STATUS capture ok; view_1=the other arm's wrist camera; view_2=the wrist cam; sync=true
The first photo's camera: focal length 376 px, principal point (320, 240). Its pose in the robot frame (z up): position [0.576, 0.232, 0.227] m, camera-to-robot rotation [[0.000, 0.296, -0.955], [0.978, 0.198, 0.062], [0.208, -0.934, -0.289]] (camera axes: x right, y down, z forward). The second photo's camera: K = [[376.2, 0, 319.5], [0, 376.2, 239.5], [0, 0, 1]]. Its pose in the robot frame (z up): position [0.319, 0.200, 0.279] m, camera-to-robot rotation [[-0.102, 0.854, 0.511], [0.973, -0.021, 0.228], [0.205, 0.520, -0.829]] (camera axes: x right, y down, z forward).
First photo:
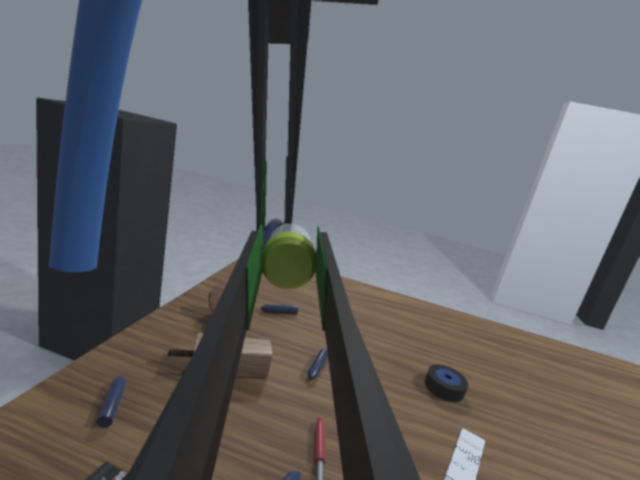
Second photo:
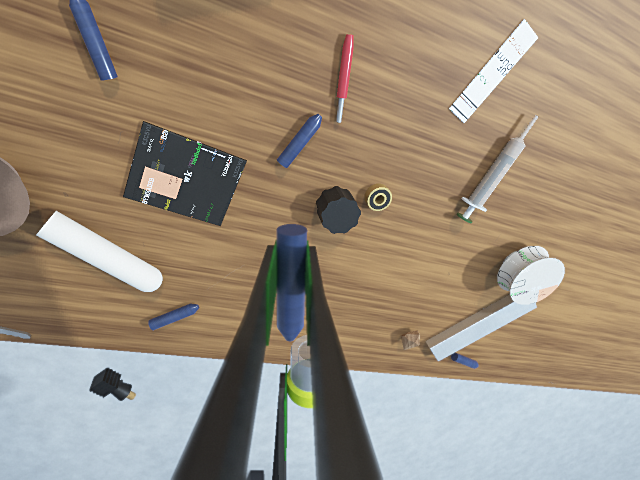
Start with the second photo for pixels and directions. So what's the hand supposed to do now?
Swing the grasped rod's back end 7° toward the camera, pivoting on its tip. Shift the grasped rod 8.7 mm right and 2.0 mm toward the camera. Then guide it straight in.
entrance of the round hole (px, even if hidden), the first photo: (290, 243)
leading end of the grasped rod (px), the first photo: (269, 245)
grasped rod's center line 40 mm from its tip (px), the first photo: (275, 229)
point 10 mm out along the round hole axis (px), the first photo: (290, 236)
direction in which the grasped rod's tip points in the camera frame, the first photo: [0.05, 0.19, -0.98]
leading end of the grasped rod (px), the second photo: (290, 338)
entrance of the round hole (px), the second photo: (312, 350)
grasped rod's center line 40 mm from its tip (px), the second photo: (291, 244)
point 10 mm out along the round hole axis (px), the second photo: (313, 331)
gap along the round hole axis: 4.3 mm
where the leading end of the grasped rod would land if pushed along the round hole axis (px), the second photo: (290, 345)
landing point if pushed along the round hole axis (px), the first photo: (268, 248)
